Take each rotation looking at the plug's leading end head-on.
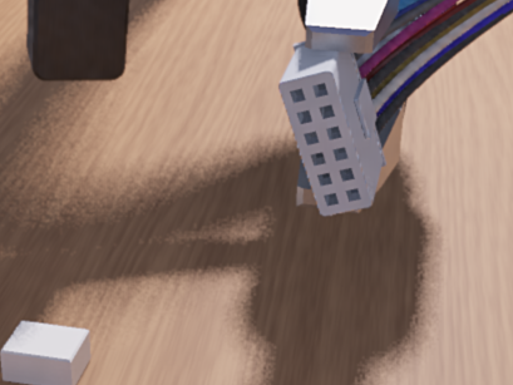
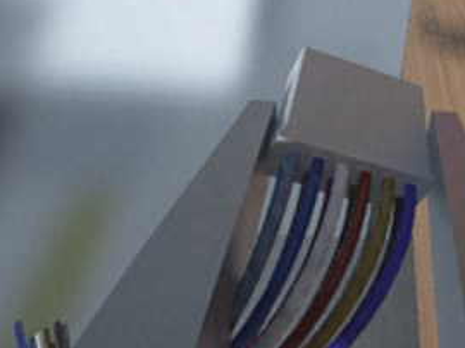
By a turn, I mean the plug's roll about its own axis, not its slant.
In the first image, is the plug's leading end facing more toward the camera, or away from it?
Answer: toward
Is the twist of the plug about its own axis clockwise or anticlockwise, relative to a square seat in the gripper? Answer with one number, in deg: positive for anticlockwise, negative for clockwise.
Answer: 20
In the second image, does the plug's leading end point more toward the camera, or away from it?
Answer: away
